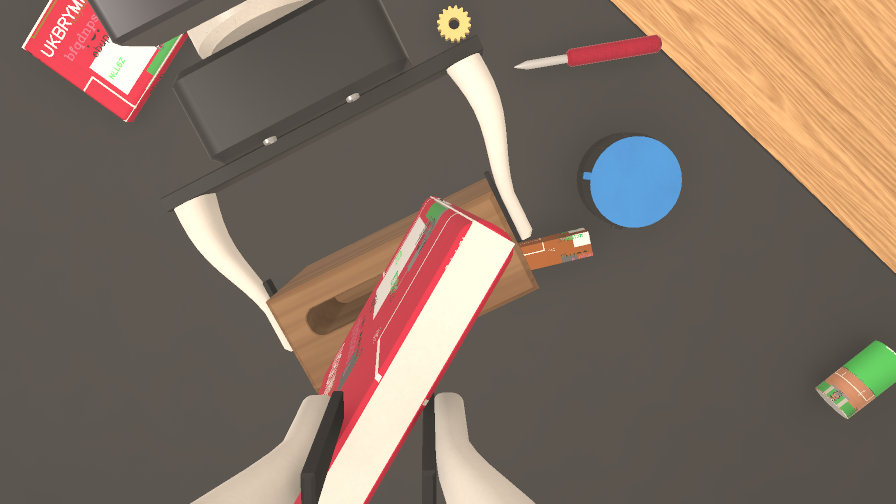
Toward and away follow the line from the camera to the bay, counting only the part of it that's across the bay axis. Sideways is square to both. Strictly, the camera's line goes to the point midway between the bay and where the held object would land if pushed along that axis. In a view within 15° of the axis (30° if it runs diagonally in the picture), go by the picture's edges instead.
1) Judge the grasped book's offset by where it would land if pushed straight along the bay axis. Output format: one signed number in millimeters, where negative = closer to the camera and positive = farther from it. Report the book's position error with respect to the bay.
3.4

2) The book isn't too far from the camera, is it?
Yes, it is.

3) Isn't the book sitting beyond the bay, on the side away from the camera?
Yes

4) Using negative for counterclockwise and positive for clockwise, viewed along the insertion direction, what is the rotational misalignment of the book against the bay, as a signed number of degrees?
-33°

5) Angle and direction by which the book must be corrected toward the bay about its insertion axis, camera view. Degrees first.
33° clockwise

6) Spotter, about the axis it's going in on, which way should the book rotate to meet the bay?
Clockwise

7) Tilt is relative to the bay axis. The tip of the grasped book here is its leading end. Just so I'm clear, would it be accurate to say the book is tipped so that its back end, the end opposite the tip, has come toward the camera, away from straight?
Yes

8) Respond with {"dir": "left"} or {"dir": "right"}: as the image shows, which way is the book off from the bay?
{"dir": "left"}

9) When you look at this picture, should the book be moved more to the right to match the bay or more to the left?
right

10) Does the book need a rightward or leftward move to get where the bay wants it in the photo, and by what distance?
Rightward, 3.2 mm

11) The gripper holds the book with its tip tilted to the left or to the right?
The tip is tilted to the left.

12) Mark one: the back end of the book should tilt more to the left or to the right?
left

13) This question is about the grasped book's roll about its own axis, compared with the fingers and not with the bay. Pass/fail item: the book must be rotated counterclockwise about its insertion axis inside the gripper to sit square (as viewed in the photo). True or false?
True
